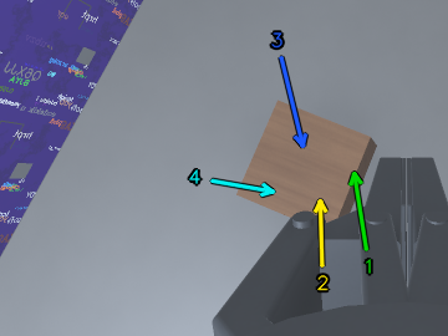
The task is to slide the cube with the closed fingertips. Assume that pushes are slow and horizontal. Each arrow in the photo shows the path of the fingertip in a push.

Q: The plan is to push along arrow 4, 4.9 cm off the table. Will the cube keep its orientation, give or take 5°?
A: No
